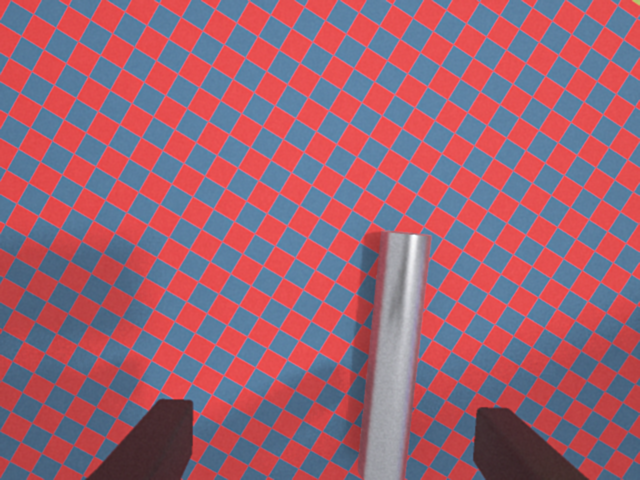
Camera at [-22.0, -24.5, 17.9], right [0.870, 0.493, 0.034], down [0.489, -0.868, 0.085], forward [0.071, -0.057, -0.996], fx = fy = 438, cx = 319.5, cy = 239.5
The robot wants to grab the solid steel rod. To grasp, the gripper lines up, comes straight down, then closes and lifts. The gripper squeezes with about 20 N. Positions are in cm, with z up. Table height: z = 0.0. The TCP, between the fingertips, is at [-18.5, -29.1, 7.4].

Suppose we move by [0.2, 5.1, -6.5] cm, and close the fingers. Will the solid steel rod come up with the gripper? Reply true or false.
true

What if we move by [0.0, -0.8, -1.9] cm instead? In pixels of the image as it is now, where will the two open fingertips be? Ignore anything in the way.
[196, 419] and [436, 425]

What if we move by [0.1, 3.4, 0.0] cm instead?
[263, 311] and [548, 321]

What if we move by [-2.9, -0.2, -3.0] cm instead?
[132, 341] and [358, 348]

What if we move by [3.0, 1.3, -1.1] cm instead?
[322, 419] and [572, 425]

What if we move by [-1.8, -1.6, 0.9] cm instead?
[80, 471] and [390, 478]

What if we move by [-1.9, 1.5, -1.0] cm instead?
[165, 329] and [429, 337]
